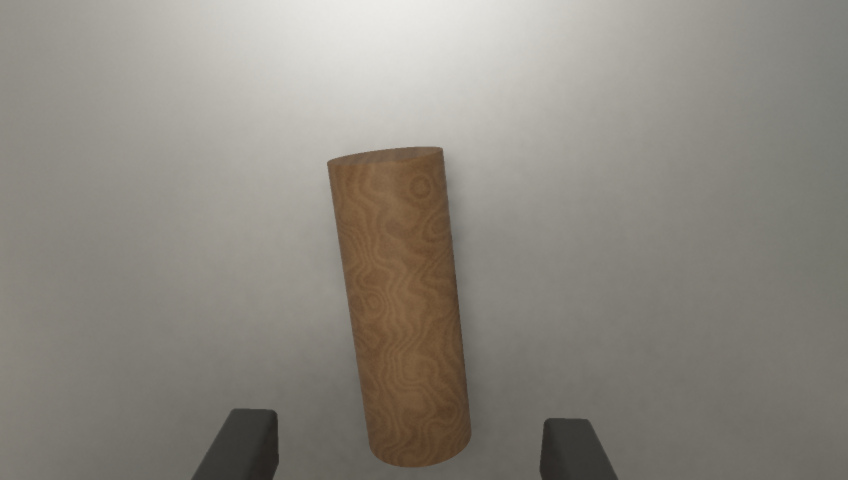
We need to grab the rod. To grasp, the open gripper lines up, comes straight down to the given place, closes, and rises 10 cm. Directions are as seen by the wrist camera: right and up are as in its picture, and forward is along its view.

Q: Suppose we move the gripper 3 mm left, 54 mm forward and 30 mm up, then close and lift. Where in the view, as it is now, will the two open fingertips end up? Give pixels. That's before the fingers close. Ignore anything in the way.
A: (309, 295) and (501, 301)

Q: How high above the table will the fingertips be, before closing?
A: 21 mm

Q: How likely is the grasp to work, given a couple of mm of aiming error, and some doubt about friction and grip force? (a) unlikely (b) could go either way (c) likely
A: b
